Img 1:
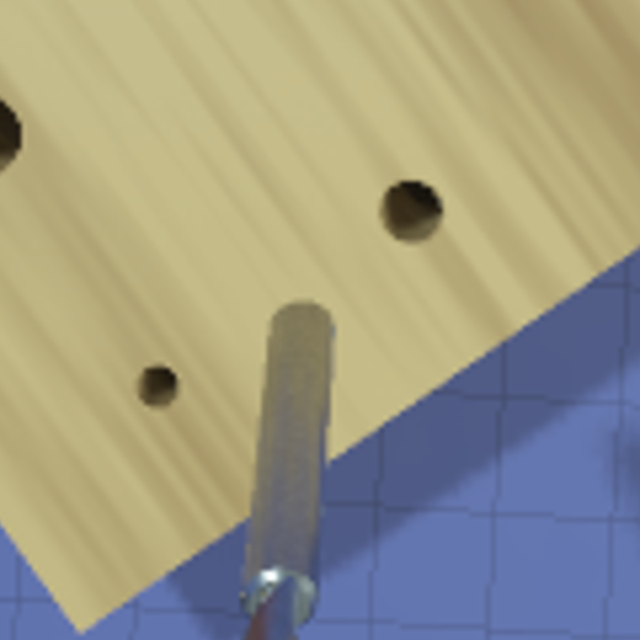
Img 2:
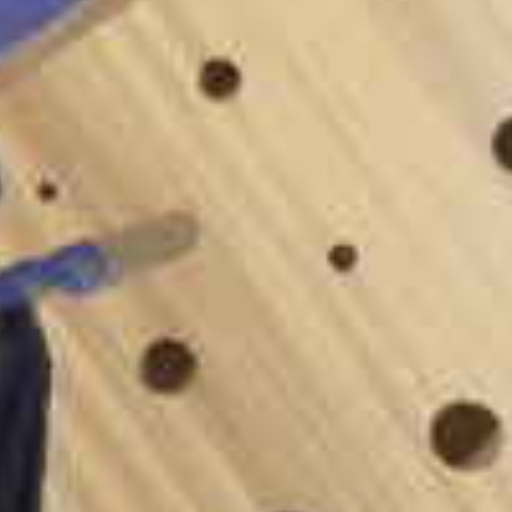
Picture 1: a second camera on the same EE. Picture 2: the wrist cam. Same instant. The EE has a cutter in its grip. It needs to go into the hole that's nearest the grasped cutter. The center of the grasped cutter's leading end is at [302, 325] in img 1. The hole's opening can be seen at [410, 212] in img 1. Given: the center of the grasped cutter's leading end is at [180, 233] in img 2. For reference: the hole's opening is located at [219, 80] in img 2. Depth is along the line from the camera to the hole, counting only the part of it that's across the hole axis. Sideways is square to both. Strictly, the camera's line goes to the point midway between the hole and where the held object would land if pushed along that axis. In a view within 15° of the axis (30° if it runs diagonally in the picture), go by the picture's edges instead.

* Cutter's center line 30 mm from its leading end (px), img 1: [280, 592]
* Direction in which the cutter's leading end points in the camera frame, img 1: [-0.11, -0.37, 0.92]
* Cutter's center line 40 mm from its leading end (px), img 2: [46, 282]
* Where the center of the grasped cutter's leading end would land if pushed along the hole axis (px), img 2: [240, 79]
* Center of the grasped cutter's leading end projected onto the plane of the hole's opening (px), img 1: [379, 213]

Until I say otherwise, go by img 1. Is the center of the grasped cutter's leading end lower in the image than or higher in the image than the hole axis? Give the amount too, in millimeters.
0 mm

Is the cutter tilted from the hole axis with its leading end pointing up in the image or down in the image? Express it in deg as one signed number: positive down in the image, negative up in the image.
-19

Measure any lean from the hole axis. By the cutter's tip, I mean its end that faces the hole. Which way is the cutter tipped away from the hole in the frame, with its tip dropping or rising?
rising

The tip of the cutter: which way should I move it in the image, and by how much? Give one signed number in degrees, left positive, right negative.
-6°

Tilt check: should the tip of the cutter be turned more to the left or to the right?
right

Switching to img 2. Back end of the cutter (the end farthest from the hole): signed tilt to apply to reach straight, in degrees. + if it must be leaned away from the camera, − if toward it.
16°

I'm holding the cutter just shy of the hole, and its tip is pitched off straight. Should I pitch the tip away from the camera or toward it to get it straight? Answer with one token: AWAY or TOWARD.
TOWARD
